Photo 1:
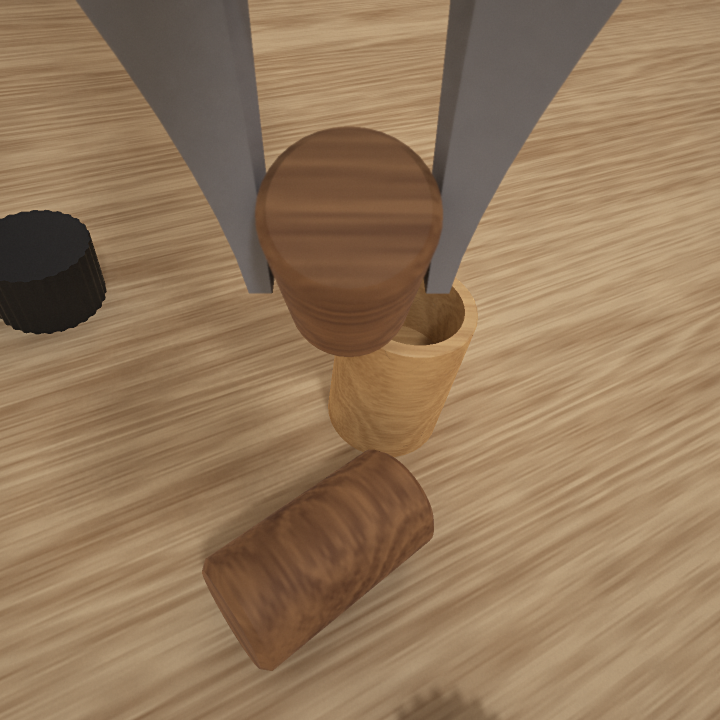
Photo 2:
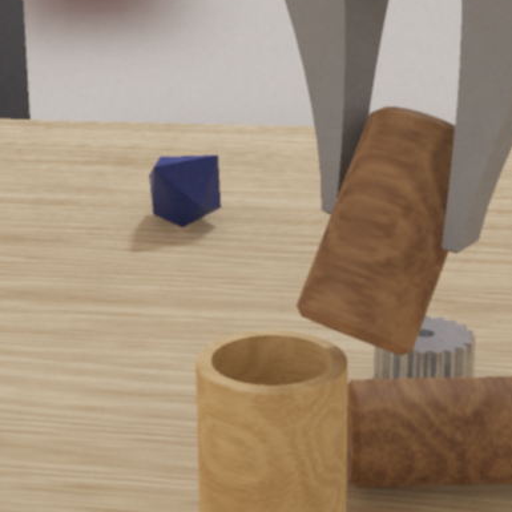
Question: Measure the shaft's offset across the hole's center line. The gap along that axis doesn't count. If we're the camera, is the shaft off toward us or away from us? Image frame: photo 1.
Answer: toward us
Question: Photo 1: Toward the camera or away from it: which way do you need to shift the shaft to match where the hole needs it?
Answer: Away
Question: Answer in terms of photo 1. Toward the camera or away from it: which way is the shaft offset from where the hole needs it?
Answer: Toward
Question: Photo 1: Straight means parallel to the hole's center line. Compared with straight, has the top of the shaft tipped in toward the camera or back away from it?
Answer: It has tipped 30 degrees in toward the camera.
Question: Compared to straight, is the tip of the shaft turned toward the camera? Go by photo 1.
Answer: No
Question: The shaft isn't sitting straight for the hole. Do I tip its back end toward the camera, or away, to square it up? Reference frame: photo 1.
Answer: Away
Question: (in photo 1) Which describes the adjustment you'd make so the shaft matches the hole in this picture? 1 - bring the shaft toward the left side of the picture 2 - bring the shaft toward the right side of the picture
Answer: 2
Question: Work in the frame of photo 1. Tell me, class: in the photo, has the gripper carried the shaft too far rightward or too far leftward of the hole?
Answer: It has carried it too far leftward.
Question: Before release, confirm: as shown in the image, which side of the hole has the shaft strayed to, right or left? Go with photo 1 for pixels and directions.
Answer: Left
